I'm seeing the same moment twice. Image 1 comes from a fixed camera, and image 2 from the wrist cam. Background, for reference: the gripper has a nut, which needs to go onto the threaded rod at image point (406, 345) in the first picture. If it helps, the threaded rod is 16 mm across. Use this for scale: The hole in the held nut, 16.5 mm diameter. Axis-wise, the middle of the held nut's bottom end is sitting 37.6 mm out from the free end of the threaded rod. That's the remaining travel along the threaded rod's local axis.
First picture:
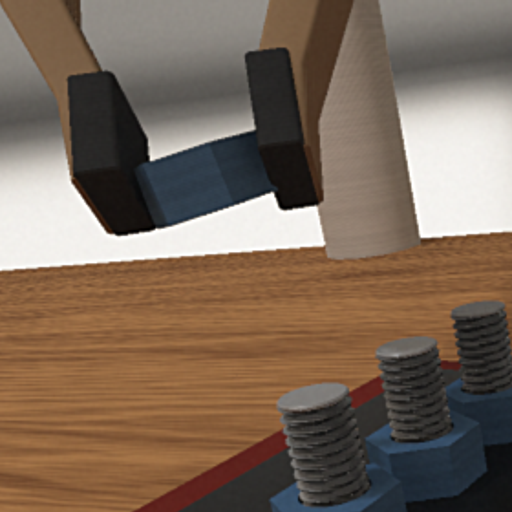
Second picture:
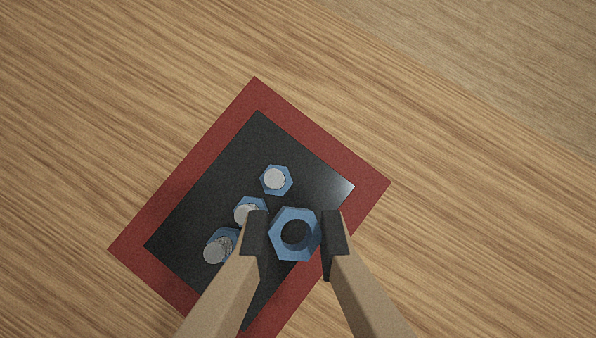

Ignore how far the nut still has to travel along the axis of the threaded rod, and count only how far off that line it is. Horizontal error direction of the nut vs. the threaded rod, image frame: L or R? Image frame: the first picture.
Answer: L

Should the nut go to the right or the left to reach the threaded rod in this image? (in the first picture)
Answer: The right

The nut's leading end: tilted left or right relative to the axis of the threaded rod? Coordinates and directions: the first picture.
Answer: right

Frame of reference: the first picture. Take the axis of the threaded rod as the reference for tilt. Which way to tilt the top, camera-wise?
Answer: Toward the camera.

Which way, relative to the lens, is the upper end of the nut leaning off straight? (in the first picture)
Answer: Away from the lens

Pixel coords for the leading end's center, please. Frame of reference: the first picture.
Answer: (217, 210)

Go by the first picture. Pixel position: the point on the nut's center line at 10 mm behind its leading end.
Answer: (199, 166)

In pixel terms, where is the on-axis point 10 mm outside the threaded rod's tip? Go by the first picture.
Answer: (398, 305)

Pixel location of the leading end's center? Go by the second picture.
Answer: (292, 229)

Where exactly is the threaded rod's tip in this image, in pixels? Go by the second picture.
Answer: (244, 215)

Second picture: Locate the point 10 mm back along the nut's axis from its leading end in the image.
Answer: (295, 233)

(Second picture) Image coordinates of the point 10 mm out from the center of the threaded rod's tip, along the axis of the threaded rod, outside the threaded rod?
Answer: (240, 216)

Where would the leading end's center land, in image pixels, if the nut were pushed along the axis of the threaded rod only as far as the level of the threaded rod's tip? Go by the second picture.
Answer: (293, 221)

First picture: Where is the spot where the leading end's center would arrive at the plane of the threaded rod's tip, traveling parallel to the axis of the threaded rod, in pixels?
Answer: (257, 366)

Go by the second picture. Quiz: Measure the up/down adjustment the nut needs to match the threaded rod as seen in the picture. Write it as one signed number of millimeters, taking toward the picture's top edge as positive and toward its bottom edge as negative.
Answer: +4.4 mm
